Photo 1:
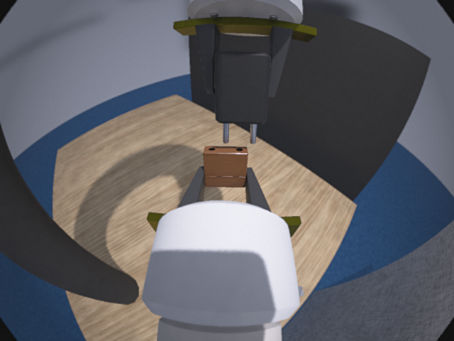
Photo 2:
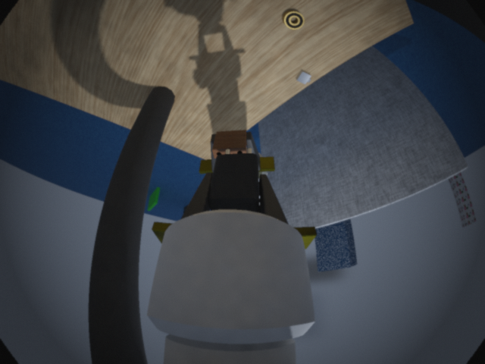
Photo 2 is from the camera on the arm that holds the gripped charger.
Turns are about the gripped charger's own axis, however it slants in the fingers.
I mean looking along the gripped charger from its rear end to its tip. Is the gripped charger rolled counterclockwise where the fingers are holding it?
Yes
